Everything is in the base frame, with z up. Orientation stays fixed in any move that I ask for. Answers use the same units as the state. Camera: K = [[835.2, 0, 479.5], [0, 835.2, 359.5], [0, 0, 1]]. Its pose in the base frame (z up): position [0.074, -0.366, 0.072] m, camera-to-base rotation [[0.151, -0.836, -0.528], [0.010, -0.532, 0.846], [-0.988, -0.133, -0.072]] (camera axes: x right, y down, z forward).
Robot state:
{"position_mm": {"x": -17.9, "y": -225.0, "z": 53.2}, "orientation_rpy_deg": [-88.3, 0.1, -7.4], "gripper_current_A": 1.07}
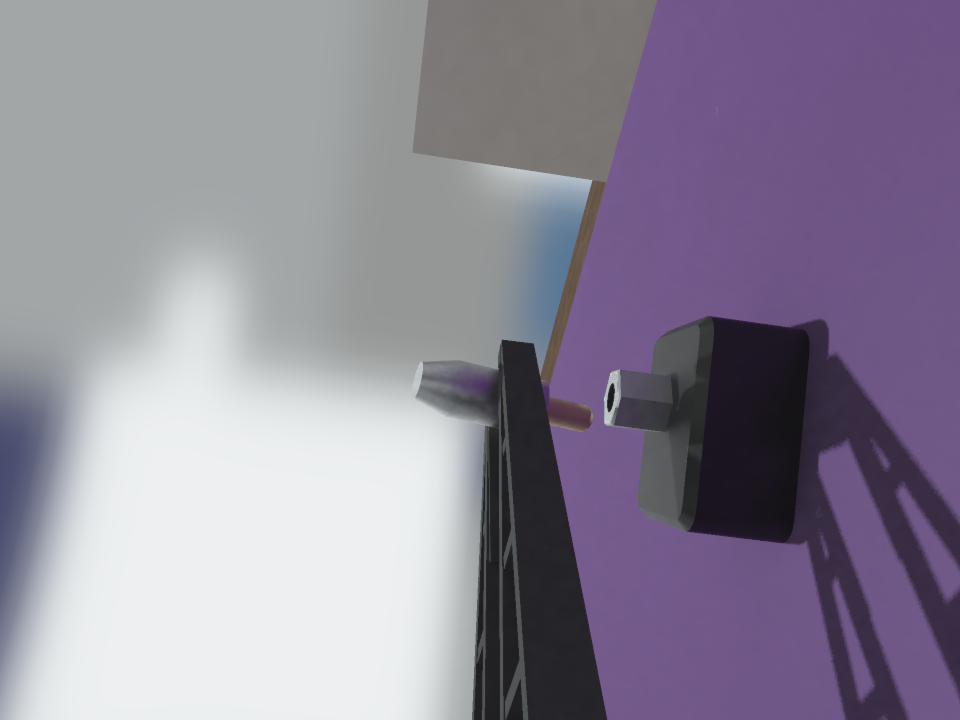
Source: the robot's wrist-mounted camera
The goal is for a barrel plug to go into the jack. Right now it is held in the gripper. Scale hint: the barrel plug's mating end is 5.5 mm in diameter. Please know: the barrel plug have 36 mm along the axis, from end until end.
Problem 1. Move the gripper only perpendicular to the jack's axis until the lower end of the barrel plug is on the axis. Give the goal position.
{"x": -15.6, "y": -219.4, "z": 53.2}
